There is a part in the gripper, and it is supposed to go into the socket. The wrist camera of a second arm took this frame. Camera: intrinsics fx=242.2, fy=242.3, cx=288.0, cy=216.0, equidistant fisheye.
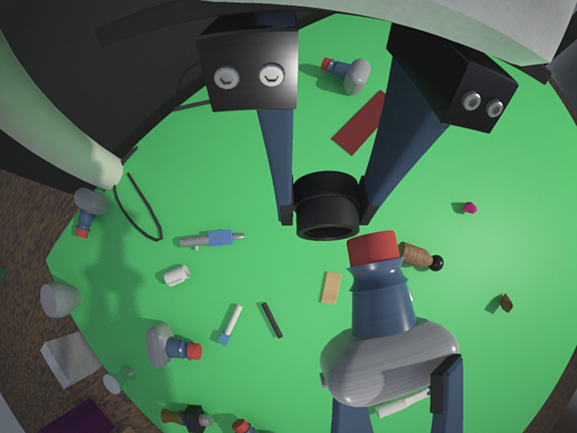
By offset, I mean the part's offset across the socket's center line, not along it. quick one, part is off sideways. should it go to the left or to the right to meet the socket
to the left
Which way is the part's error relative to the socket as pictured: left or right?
Right
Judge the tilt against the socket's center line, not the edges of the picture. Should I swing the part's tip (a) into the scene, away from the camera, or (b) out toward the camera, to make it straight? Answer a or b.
a
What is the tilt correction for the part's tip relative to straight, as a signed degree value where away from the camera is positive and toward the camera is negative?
+7°
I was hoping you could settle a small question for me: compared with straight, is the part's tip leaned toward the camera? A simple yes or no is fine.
Yes
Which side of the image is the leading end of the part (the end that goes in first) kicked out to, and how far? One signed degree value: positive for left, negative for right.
6°
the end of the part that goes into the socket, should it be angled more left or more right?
right
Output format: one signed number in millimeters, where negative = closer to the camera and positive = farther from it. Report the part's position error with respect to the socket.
-6.4
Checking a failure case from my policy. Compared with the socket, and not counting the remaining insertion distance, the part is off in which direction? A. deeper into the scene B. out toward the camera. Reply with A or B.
B
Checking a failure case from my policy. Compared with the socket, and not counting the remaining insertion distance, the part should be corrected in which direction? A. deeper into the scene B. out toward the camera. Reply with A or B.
A
